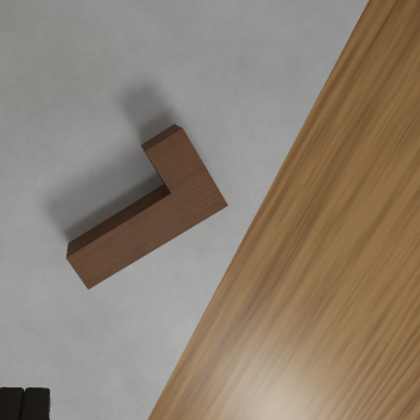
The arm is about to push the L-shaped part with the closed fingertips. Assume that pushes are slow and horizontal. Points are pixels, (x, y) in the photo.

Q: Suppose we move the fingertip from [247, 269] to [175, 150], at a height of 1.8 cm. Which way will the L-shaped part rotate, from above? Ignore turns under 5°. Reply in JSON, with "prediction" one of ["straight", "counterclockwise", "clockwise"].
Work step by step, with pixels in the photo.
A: In the photo, it goes mostly up.
The center of mass is at [150, 210].
The push's line passes right of the center of mass.
Pushing up, right of the center of mass, turns it counterclockwise.
Answer: {"prediction": "counterclockwise"}
